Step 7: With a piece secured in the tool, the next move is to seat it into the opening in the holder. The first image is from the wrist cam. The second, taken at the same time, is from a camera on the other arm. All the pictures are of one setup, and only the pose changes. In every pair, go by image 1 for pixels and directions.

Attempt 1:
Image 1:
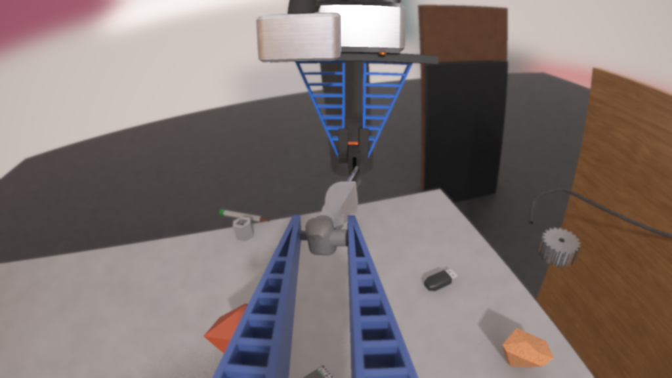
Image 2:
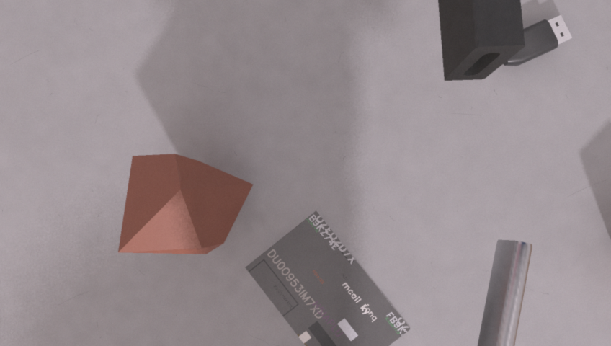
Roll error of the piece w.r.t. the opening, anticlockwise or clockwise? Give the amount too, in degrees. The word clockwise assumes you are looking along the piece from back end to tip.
8 degrees anticlockwise
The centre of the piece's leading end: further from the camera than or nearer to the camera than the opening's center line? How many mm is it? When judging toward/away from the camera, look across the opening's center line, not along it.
4 mm nearer
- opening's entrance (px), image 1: [354, 164]

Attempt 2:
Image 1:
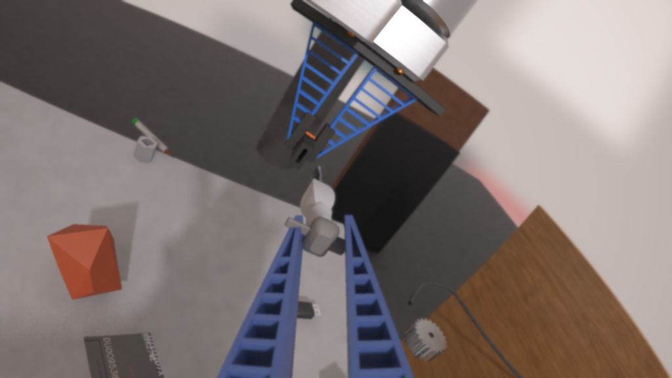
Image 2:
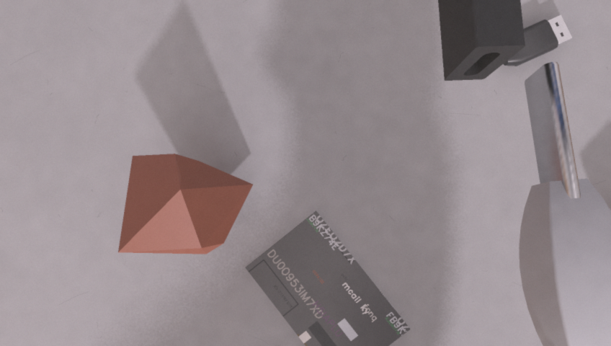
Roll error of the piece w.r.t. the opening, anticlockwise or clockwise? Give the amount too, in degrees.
6 degrees anticlockwise
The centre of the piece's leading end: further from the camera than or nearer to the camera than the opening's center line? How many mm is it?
9 mm further
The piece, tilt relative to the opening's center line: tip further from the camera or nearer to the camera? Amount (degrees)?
0 degrees
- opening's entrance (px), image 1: [301, 156]

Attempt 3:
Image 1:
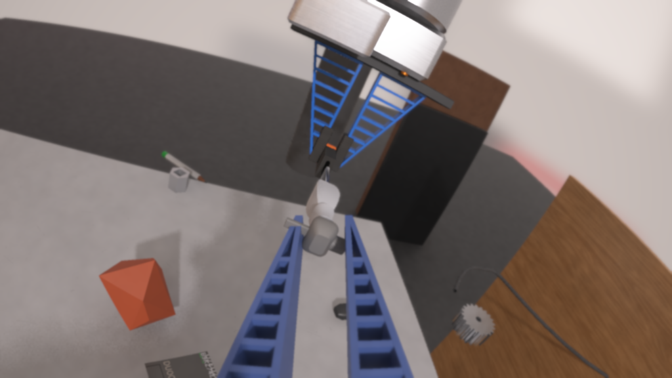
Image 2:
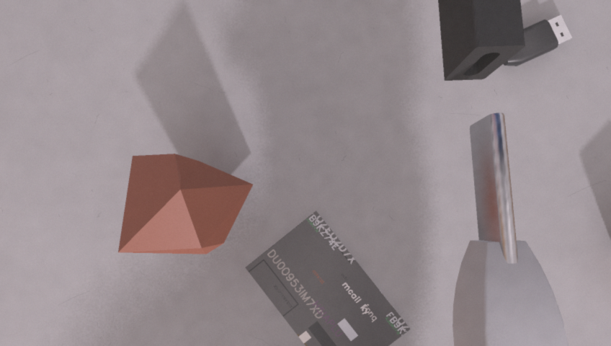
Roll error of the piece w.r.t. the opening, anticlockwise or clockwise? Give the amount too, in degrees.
0 degrees
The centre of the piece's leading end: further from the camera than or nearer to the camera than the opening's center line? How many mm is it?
0 mm
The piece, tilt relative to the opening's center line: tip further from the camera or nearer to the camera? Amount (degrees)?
0 degrees
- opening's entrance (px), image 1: [325, 168]
